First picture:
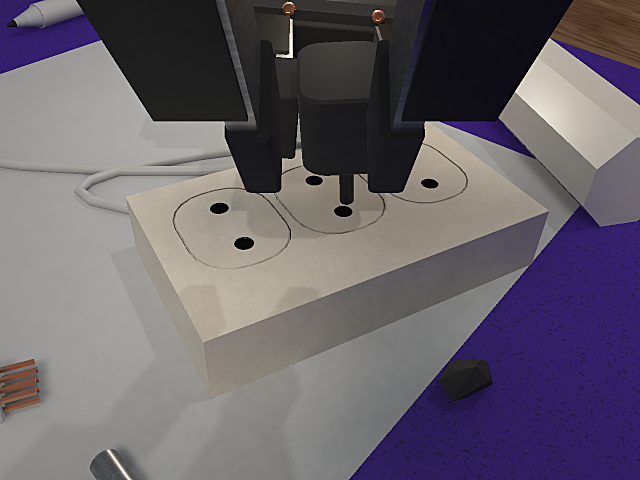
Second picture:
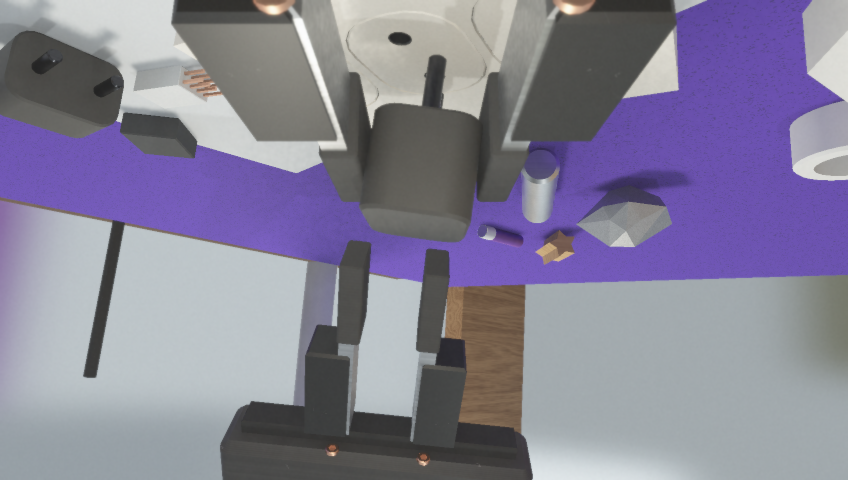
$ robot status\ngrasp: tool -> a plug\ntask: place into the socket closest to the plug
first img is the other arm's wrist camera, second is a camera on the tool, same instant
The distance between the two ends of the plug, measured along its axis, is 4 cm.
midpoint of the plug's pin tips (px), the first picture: [344, 182]
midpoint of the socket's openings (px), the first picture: [328, 195]
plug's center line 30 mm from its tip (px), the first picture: [343, 99]
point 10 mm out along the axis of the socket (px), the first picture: [329, 169]
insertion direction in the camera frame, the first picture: [-0.03, 0.77, 0.64]
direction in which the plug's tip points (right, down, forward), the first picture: [0.04, 0.74, 0.67]
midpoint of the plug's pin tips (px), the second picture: [437, 76]
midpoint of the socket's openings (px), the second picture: [418, 58]
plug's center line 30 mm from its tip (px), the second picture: [420, 189]
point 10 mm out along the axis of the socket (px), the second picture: [415, 94]
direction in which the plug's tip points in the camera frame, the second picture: [0.14, -0.98, 0.16]
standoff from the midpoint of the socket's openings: 4.8 mm
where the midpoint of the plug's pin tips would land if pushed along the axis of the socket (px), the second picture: [438, 59]
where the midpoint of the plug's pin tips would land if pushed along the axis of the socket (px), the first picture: [344, 195]
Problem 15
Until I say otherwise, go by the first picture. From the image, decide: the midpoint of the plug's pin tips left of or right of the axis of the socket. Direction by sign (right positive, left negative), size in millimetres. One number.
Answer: 5.1
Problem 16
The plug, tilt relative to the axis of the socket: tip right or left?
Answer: right
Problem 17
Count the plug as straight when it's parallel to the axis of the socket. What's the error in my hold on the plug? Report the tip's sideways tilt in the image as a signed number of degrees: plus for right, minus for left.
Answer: 4°
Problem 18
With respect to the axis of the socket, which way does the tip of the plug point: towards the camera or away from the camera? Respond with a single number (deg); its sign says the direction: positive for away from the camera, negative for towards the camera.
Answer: 3
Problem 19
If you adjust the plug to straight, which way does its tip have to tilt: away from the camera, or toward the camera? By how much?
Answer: Toward the camera, 3 degrees
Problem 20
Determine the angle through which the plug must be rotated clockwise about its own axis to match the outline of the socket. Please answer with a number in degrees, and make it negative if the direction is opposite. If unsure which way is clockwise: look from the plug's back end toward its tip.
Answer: -27
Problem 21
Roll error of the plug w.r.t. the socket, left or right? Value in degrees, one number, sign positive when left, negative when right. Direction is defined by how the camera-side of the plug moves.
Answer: 27
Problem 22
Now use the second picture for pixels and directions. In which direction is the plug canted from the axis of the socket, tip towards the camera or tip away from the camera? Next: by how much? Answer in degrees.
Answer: towards, 3°
